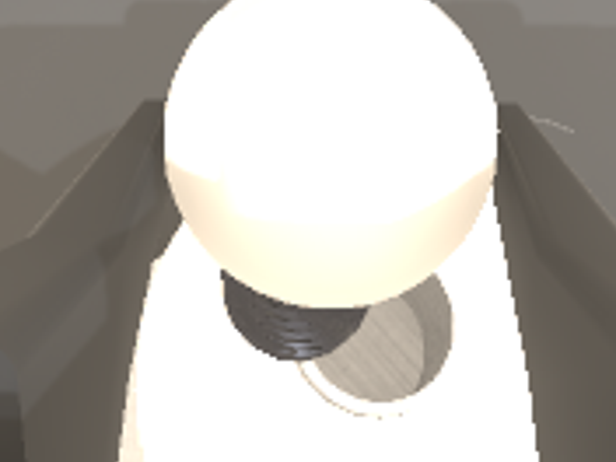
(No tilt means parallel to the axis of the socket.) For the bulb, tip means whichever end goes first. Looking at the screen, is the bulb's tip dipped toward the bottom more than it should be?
Yes

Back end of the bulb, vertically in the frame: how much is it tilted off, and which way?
9°, up

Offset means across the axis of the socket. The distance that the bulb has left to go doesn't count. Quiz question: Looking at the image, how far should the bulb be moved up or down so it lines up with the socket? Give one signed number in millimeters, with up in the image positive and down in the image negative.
-2 mm

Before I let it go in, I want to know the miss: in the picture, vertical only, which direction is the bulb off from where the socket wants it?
Up

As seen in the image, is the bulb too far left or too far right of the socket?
Too far left
